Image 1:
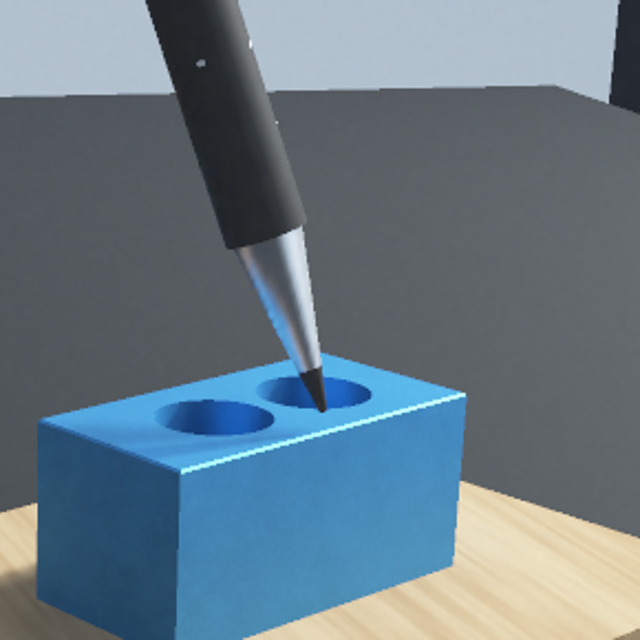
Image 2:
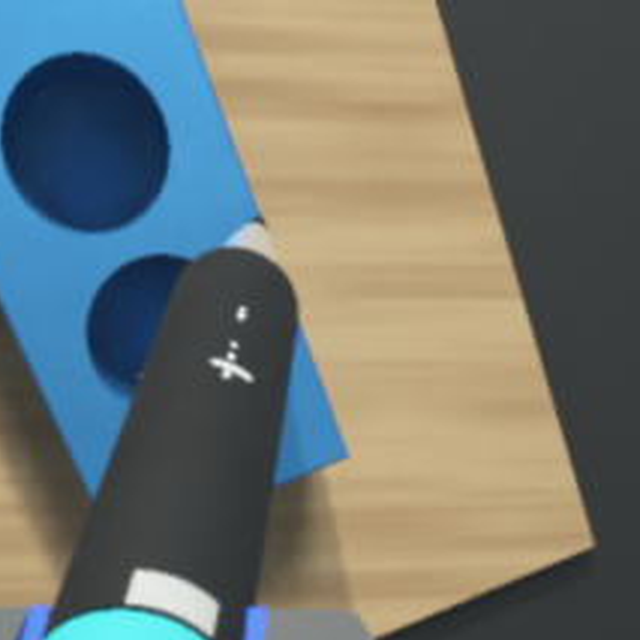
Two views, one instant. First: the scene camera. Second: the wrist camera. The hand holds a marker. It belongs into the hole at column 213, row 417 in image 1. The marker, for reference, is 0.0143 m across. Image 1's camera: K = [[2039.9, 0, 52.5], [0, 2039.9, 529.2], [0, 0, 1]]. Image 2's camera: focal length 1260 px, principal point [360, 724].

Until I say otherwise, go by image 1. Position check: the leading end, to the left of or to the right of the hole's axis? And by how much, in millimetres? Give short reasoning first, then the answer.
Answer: Leading end at [323, 411], hole at [213, 417]
Gap along the axis ≈ 3.4 mm
Pushed straight in, it lands at [322, 430]
Its miss has a component of 109.0 px to the right
Scale that way ≈ 5.78 px/mm
Offset = 109.0 / 5.78 = 18.9 mm
Answer: Right, 18.9 mm

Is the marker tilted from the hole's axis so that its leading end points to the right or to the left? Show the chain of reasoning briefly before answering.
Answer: Leading end at [323, 411]
50 mm back along its center line: [233, 131]
If it were straight, that would be at [339, 117]
The difference has a component of 104.9 px to the left
At about 6.12 px/mm, that's 104.9 / 6.12 = 17.1 mm
Its tail end leans asin(17.1 / 50) = 20° that way, so its leading end points to the right
Answer: Right

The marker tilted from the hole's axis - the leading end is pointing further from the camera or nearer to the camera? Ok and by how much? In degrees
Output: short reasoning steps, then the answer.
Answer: If it were straight, the marker would be seen about 73° from end-on
It's seen about 77° from end-on
Its tail end leans 77 - 73 = 4° further from the camera, so its leading end points nearer to the camera
Answer: Nearer, 4°

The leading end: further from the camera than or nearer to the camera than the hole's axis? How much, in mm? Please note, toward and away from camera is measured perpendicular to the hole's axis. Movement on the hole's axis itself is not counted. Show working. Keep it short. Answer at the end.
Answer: Leading end at [323, 411], hole at [213, 417]
Gap along the axis ≈ 3.4 mm
Pushed straight in, it lands at [322, 430]
Its miss has a component of 8.8 px nearer to the camera
Scale that way ≈ 1.7 px/mm
Offset = 8.8 / 1.7 = 5.2 mm
Answer: Nearer, 5.2 mm
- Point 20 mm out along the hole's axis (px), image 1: [217, 306]
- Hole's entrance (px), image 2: [166, 337]
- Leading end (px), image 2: [259, 220]
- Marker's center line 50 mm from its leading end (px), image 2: [218, 378]
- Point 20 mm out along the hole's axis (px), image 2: [173, 352]
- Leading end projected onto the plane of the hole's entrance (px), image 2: [256, 220]

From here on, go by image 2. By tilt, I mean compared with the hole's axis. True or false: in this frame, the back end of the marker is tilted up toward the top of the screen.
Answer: False

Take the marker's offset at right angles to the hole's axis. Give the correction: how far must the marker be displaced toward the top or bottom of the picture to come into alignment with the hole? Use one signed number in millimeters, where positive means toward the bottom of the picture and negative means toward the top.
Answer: +14.7 mm

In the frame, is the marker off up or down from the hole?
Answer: up
